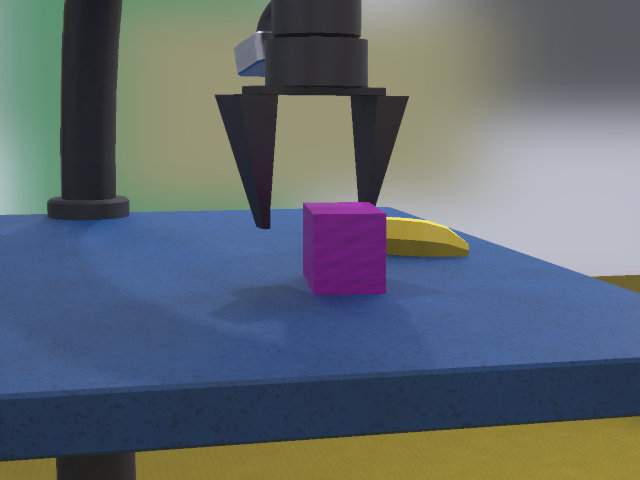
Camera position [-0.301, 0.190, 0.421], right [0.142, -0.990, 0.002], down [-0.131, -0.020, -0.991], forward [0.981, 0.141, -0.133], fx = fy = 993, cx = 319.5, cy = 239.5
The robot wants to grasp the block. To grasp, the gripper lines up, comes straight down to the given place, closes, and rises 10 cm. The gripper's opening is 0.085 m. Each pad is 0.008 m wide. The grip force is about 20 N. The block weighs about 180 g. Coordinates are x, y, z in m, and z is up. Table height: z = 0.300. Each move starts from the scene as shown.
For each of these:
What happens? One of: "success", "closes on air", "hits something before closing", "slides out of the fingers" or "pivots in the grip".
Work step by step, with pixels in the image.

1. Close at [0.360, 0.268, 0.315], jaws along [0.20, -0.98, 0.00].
Open fingertips: [281, 265] and [406, 264]
Their height above the table: 0.015 m
Way in: clear.
The fingers overlap it by 0.037 m from their tips.
Width at the pads: 0.047 m
Once gripped, the pads press on it head-on.
Weight: about 180 g
Center of mass: [342, 245], 0.014 m horizontally from the middle of where it's gripped
The pads can hold that.
Answer: success

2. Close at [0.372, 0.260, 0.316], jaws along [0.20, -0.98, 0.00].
Open fingertips: [296, 262] and [419, 261]
Their height above the table: 0.016 m
Way in: clear.
The fingers overlap it by 0.037 m from their tips.
Width at the pads: 0.047 m
Once gripped, the pads press on it head-on.
Weight: about 180 g
Center of mass: [342, 245], 0.004 m horizontally from the middle of where it's gripped
The pads can hold that.
Answer: success

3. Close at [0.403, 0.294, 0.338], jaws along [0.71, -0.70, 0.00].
Open fingertips: [267, 228] and [361, 220]
Their height above the table: 0.038 m
Way in: clear.
The fingers overlap it by 0.015 m from their tips.
They meet a corner or a slope.
That's too steep for friction to hold.
Answer: slides out of the fingers

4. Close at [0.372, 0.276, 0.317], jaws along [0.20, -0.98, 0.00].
Open fingertips: [274, 260] and [397, 259]
Their height above the table: 0.017 m
Way in: clear.
The fingers overlap it by 0.036 m from their tips.
Width at the pads: 0.047 m
Once gripped, the pads press on it head-on.
Weight: about 180 g
Center of mass: [342, 245], 0.001 m horizontally from the middle of where it's gripped
The pads can hold that.
Answer: success

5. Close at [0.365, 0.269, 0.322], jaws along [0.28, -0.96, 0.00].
Open fingertips: [281, 255] and [404, 253]
Their height above the table: 0.022 m
Way in: clear.
The fingers overlap it by 0.031 m from their tips.
Width at the pads: 0.047 m
Once gripped, the pads press on it head-on.
Weight: about 180 g
Center of mass: [342, 245], 0.008 m horizontally from the middle of where it's gripped
The pads can hold that.
Answer: success

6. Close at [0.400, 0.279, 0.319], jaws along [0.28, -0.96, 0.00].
Open fingertips: [276, 251] and [393, 249]
Their height above the table: 0.019 m
Way in: clear.
The fingers overlap it by 0.034 m from their tips.
Width at the pads: 0.047 m
Once gripped, the pads press on it head-on.
Weight: about 180 g
Center of mass: [342, 245], 0.028 m horizontally from the middle of where it's gripped
The pads can hold that.
Answer: success
